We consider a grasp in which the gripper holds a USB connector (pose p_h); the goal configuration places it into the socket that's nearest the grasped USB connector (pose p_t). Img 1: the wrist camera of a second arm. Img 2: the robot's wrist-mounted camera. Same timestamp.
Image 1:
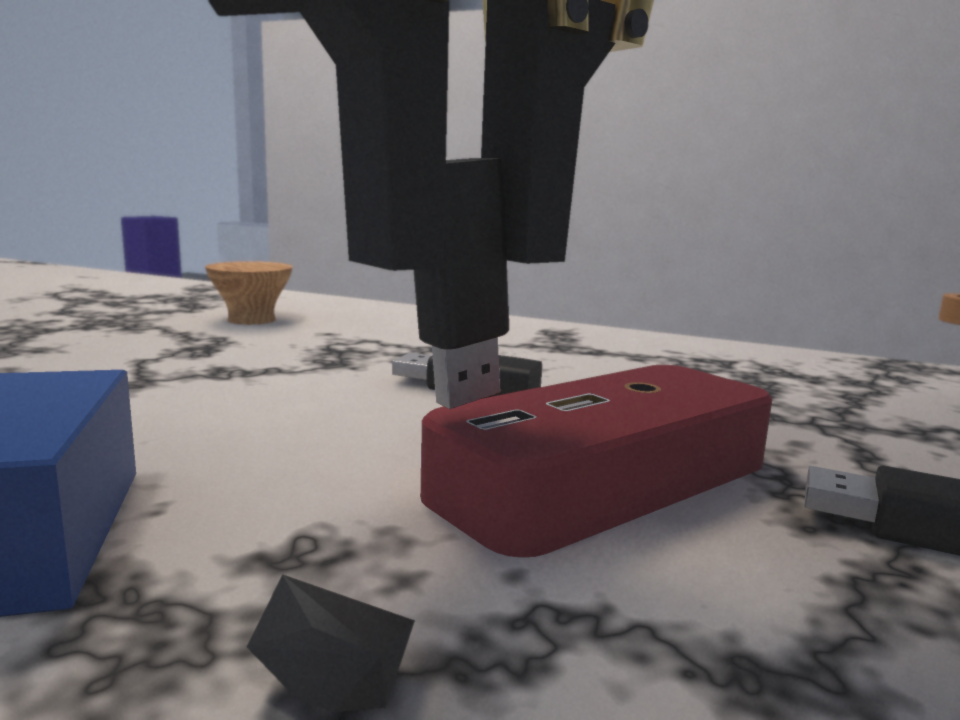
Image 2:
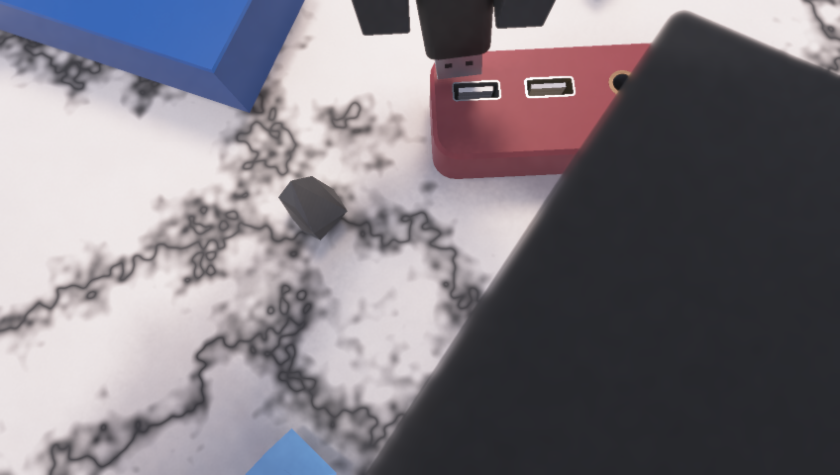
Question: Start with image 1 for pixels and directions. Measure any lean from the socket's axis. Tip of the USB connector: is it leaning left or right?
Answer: Right.
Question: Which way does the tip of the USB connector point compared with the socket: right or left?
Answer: Right
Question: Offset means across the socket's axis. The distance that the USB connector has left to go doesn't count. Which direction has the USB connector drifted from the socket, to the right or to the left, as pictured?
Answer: It has drifted to the left.
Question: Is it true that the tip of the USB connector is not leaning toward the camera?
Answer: Yes
